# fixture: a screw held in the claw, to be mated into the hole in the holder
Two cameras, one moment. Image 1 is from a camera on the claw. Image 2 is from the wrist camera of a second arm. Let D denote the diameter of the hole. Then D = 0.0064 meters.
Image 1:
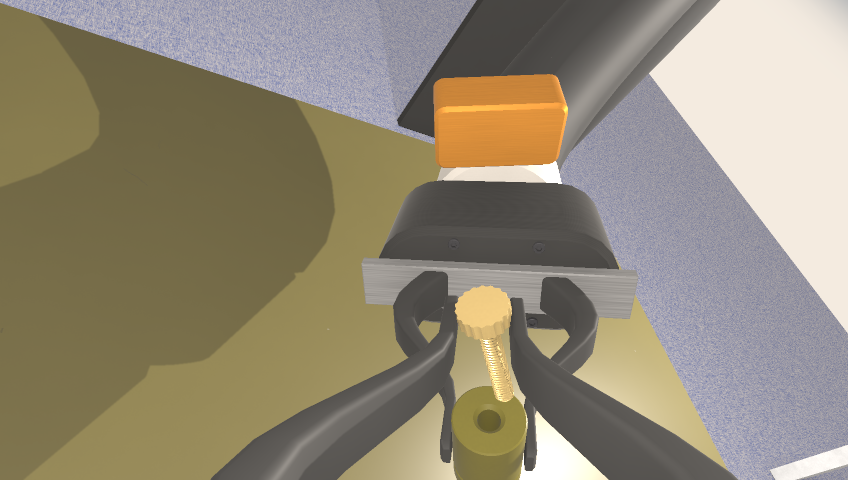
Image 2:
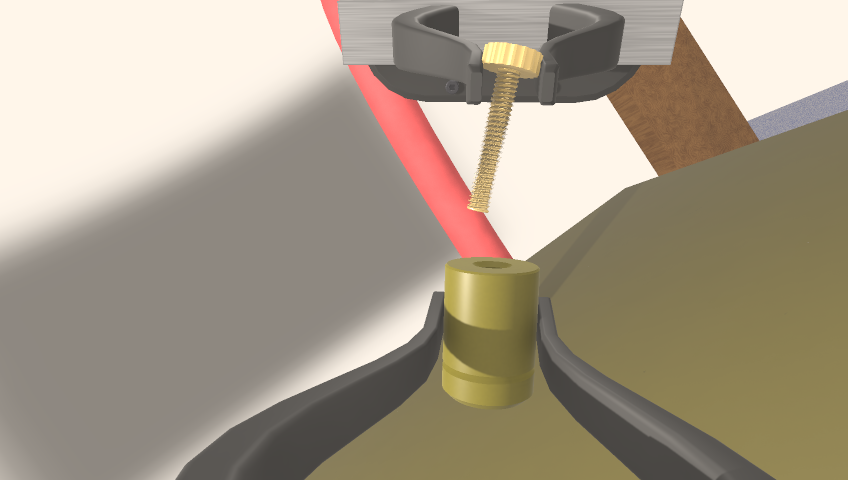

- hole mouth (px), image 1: (489, 418)
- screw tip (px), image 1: (504, 393)
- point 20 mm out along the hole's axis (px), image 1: (491, 375)
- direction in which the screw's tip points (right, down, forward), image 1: [0.24, 0.75, 0.62]
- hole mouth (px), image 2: (492, 264)
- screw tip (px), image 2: (477, 210)
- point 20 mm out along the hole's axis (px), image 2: (496, 171)
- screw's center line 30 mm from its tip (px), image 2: (510, 66)
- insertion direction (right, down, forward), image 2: [-0.02, 0.99, 0.14]
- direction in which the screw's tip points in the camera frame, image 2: [-0.20, 0.96, 0.17]
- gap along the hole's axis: 12 mm
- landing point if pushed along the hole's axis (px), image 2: (475, 264)
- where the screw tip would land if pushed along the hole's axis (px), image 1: (502, 417)
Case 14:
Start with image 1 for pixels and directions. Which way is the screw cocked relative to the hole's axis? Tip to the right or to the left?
right
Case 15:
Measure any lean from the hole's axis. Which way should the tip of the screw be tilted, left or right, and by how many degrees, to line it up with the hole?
Left, 11 degrees
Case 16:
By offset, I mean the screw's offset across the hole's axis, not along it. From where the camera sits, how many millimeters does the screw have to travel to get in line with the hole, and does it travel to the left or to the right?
4 mm, to the left
